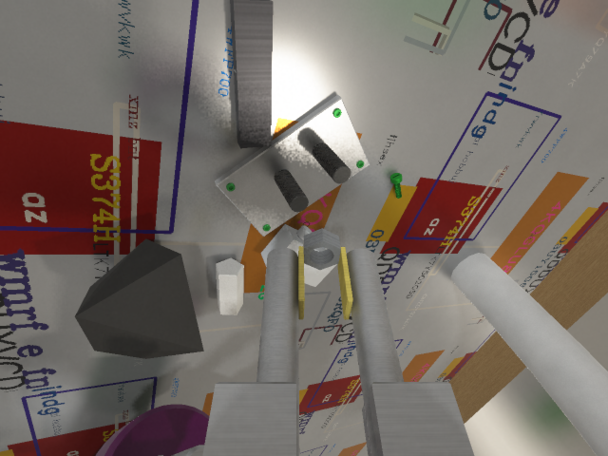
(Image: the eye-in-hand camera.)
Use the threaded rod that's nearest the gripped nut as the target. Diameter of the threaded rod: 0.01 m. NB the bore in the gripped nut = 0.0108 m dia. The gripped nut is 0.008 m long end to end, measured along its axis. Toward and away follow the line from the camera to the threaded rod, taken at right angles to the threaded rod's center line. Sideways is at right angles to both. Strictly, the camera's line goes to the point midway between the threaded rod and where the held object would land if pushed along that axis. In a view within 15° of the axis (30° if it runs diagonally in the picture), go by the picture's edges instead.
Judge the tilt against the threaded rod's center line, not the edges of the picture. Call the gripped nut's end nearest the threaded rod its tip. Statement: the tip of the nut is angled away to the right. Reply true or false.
true

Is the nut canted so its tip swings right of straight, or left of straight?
Right

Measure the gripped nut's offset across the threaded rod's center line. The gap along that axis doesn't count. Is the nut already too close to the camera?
No

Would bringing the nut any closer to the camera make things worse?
No

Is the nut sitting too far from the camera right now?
Yes
